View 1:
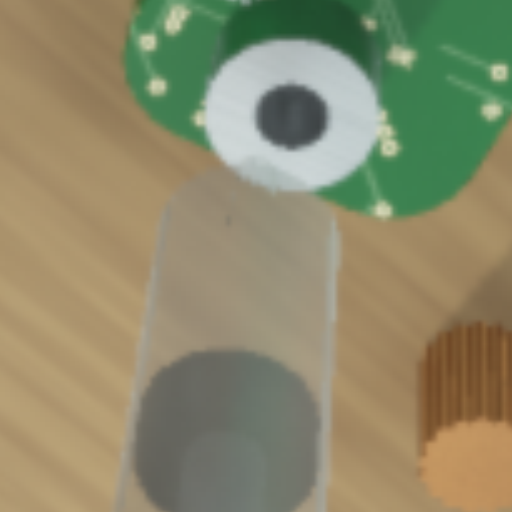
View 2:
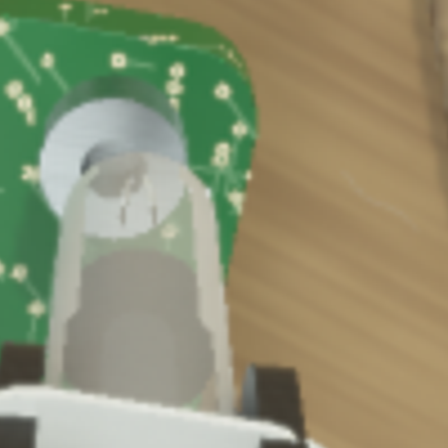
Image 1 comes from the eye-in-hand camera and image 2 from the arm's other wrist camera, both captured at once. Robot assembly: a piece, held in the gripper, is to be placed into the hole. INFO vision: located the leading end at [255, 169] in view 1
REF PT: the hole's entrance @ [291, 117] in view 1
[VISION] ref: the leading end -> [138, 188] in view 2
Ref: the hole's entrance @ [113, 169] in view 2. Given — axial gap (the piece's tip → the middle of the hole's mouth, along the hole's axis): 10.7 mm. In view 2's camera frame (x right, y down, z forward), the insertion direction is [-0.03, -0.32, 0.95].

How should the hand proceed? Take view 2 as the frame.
Shift the piece 3.3 mm to the left. Then slide it straight in.

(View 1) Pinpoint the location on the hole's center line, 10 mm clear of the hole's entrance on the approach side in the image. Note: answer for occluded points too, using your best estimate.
[287, 165]

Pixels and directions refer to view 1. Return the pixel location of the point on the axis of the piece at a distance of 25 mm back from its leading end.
[241, 305]

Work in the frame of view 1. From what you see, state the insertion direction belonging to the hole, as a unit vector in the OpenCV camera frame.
[0.05, -0.61, 0.79]

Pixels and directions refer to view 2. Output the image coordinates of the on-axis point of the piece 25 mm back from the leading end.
[138, 260]

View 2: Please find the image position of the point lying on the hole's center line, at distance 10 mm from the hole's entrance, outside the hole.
[112, 194]

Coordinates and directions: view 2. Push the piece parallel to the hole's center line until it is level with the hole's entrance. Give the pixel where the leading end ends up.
[138, 162]

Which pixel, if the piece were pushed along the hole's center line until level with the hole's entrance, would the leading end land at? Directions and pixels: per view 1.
[261, 117]
